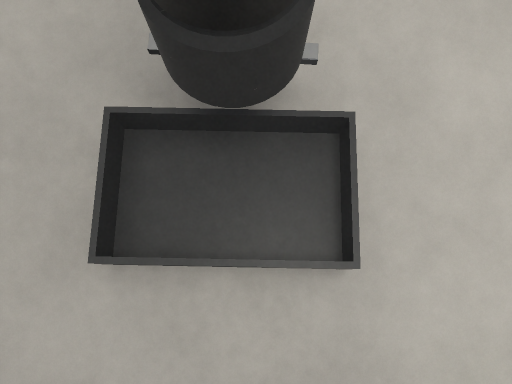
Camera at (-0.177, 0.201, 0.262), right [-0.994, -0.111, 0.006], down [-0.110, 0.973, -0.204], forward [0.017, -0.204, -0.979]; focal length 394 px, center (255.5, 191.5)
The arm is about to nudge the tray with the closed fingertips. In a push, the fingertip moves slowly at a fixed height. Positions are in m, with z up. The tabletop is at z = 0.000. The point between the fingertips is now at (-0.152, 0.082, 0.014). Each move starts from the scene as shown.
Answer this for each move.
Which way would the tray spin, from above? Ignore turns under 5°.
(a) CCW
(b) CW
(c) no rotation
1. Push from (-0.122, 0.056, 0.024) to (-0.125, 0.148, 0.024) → a
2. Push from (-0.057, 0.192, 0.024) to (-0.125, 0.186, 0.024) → a
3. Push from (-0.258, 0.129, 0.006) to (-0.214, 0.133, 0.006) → c
